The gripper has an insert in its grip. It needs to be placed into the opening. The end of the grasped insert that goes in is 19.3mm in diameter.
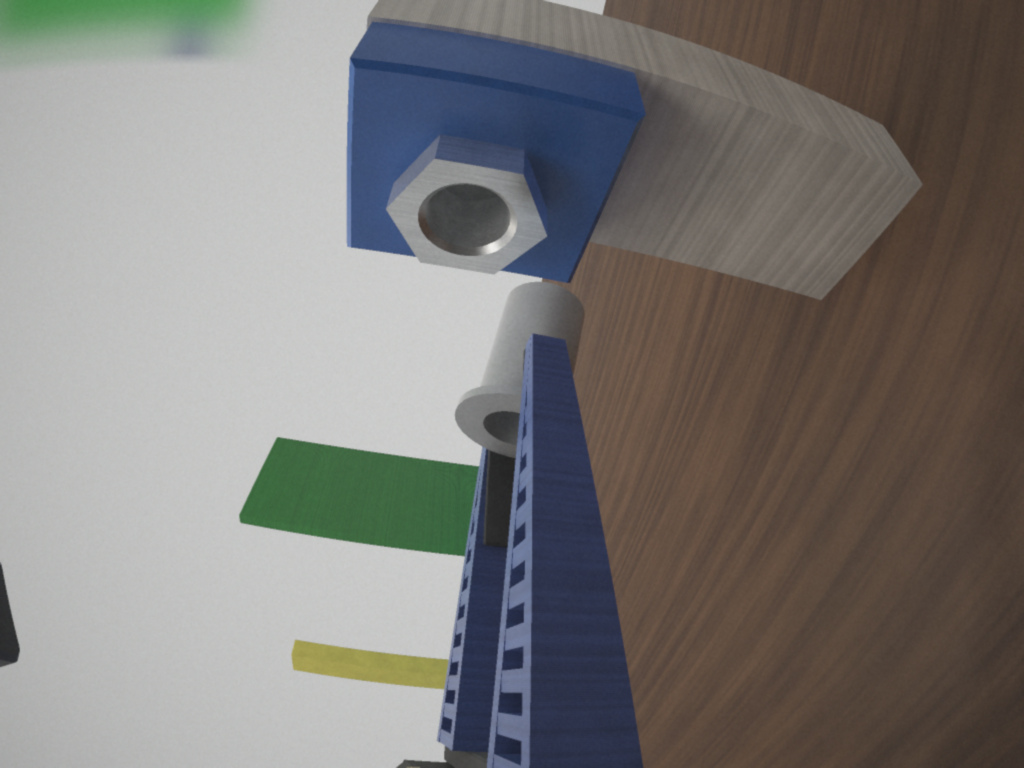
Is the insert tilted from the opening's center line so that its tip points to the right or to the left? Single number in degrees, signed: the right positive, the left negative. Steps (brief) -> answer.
Tip at x=545, y=310
30 mm back along its center line: x=519, y=415
If it were straight, that would be at x=543, y=421
The difference has a component of 25.0 px to the left
At about 4.73 px/mm, that's 25.0 / 4.73 = 5.3 mm
Its back end leans asin(5.3 / 30) = 10° that way, so its tip points to the right
So: 10

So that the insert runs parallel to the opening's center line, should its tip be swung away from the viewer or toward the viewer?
toward

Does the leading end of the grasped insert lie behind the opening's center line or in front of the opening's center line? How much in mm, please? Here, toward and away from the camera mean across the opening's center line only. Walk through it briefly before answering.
Tip at x=545, y=310, opening at x=467, y=221
Gap along the axis ≈ 24.4 mm
Pushed straight in, it lands at x=545, y=240
Its miss has a component of 12.9 px away from the viewer
Scale that way ≈ 2.73 px/mm
Offset = 12.9 / 2.73 = 4.7 mm
So: 4.7 mm behind
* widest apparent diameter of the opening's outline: 86 px
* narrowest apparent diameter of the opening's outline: 63 px
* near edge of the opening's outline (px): x=467, y=188
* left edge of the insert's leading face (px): x=505, y=302
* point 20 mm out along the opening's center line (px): x=459, y=277
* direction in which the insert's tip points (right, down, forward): [0.21, -0.81, 0.55]
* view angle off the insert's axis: 49°
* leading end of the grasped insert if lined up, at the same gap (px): x=457, y=291
